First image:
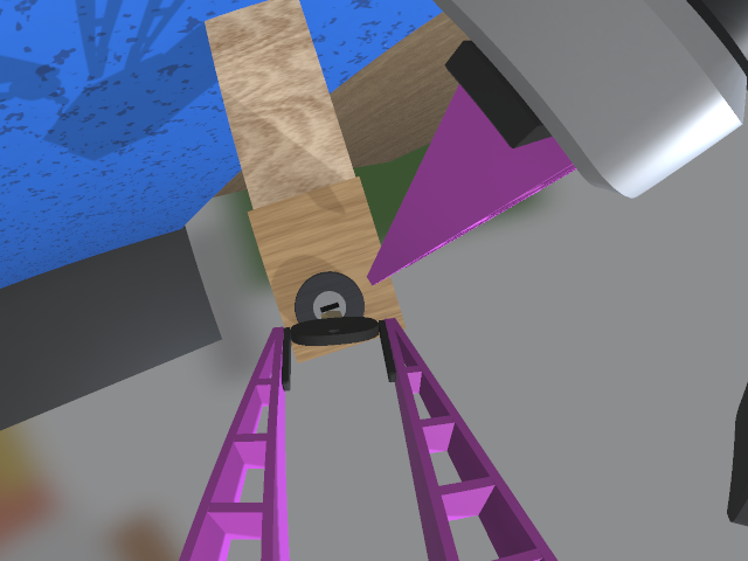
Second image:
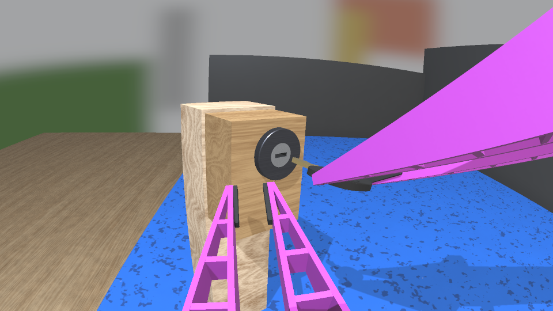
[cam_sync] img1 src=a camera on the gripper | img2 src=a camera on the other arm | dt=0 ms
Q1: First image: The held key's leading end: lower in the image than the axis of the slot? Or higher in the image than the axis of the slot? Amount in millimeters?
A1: 0.6 mm lower
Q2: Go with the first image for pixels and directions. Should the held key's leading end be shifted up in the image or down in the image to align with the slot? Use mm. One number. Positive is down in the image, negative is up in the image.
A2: -0.6
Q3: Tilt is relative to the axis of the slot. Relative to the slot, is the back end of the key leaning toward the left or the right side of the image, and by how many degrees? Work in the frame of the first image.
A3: Toward the right side, 2 degrees
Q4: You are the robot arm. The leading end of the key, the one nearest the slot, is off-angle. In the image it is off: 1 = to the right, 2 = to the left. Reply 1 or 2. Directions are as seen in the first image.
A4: 2
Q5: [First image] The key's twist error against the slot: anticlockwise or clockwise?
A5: The twist error is clockwise.
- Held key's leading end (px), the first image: (330, 313)
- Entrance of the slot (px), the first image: (329, 307)
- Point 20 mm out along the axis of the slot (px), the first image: (329, 315)
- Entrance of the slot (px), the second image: (281, 155)
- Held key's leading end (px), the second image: (293, 159)
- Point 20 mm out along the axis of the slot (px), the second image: (306, 165)
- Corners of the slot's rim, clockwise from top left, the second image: (275, 154), (286, 152), (286, 156), (275, 158)
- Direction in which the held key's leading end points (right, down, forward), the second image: [-0.58, -0.25, 0.77]
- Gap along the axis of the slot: 10.7 mm
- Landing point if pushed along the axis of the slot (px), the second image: (281, 154)
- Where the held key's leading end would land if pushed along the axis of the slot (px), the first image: (330, 308)
